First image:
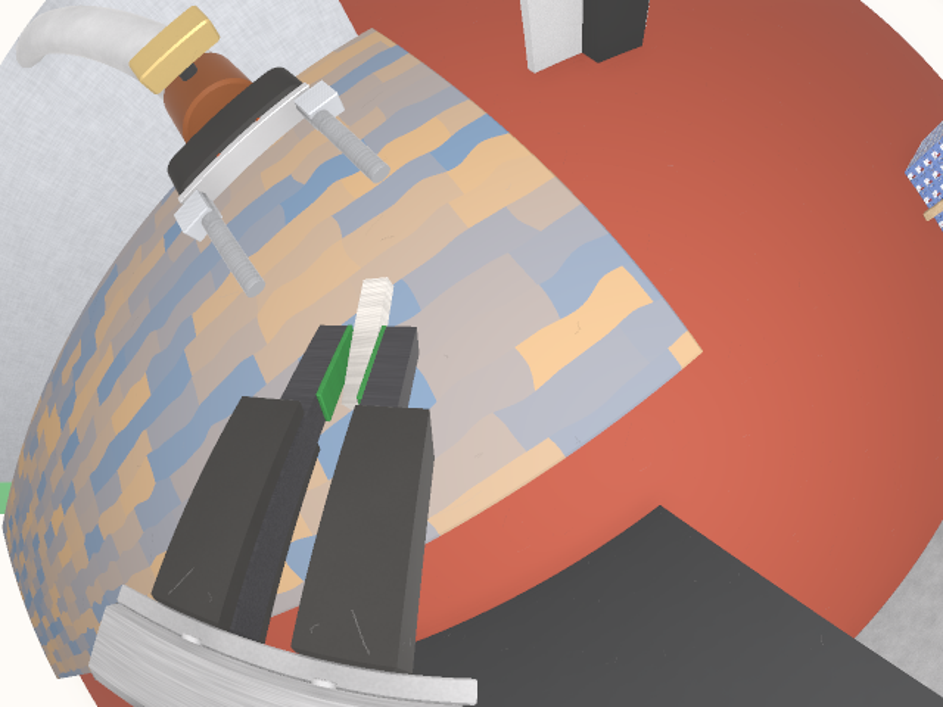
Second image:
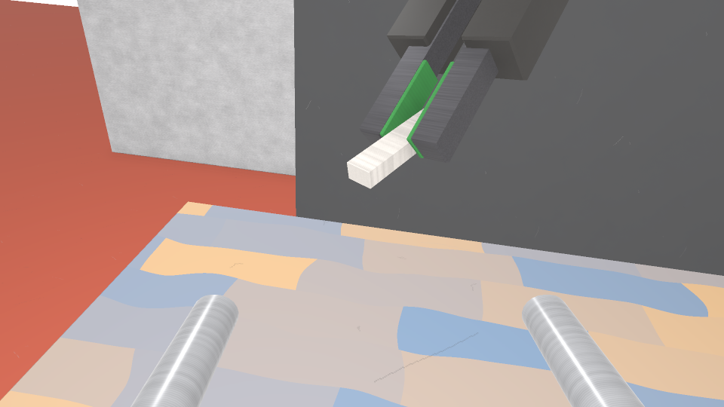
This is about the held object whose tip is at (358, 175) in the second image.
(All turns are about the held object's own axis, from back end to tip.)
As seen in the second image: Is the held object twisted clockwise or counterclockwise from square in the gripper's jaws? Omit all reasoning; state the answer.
Clockwise

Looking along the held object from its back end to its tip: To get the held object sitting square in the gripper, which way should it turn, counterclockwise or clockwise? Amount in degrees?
Clockwise, 10 degrees

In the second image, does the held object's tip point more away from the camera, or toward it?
Toward
